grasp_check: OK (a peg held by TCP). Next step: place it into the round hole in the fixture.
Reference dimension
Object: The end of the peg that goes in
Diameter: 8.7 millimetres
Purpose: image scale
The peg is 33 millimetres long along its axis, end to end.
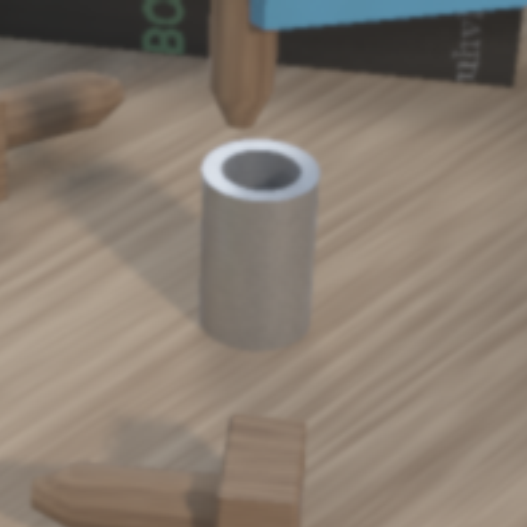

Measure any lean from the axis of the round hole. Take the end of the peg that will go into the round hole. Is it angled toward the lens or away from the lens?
Toward the lens
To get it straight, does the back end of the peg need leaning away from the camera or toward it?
Toward the camera
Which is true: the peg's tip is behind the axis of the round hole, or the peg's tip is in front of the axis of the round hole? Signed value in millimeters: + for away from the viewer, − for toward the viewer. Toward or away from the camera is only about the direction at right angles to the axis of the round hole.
-1.8
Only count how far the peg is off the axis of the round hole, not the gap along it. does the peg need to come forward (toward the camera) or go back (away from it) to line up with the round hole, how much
back, 1.8 mm
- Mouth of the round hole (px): (261, 170)
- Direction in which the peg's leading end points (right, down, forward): [-0.07, 0.78, 0.62]
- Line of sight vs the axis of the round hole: 60 deg
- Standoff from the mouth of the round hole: 8.0 mm
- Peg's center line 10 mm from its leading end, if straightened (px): (242, 54)
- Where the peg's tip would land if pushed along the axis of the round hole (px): (238, 176)
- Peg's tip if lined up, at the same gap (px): (263, 117)
